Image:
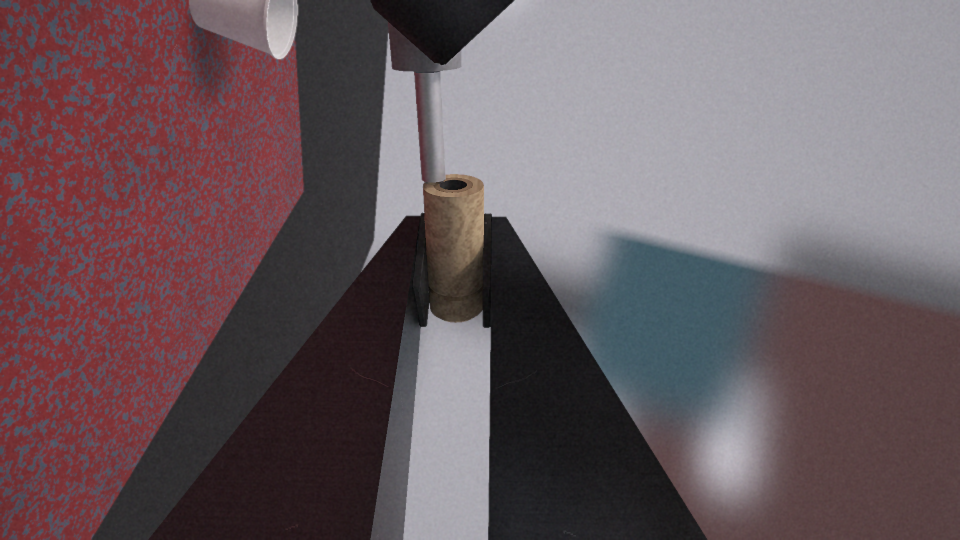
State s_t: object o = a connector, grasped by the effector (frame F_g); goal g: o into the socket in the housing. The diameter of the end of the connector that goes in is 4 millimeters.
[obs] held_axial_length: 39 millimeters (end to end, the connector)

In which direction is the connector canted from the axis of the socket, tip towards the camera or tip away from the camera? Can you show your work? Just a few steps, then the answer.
Tip at [433, 182]
10 mm back along its center line: [430, 121]
If it were straight, that would be at [431, 122]
The difference has a component of 1.1 px away from the camera
At about 1.74 px/mm, that's 1.1 / 1.74 = 0.6 mm
Its tail end leans asin(0.6 / 10) = 3° that way, so its tip points towards the camera
Final answer: Towards

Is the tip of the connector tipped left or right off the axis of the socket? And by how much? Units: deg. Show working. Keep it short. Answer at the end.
Tip at [433, 182]
10 mm back along its center line: [430, 121]
If it were straight, that would be at [431, 122]
The difference has a component of 0.8 px left
At about 6.38 px/mm, that's 0.8 / 6.38 = 0.1 mm
Its tail end leans asin(0.1 / 10) = 1° that way, so its tip points right
Final answer: 1 degree right

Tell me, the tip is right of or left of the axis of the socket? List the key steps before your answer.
Tip at [433, 182], socket at [453, 185]
Gap along the axis ≈ 0.5 mm
Pushed straight in, it lands at [434, 185]
Its miss has a component of 19.3 px left
Scale that way ≈ 6.0 px/mm
Offset = 19.3 / 6.0 = 3.2 mm
Final answer: Left

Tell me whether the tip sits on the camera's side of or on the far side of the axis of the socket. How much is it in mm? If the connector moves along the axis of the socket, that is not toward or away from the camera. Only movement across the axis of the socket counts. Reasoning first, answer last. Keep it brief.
Tip at [433, 182], socket at [453, 185]
Gap along the axis ≈ 0.5 mm
Pushed straight in, it lands at [434, 185]
Its miss has a component of 0.6 px away from the camera
Scale that way ≈ 2.25 px/mm
Offset = 0.6 / 2.25 = 0.3 mm
Final answer: 0.3 mm to the far side
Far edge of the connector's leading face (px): [433, 179]
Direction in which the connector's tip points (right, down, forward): [0.02, 0.89, 0.46]
